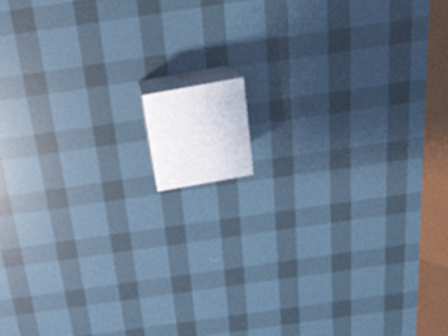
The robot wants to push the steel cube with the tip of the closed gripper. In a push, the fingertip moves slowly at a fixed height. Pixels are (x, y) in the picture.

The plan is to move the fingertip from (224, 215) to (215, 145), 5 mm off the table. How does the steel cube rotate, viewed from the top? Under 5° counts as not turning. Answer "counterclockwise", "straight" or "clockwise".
counterclockwise
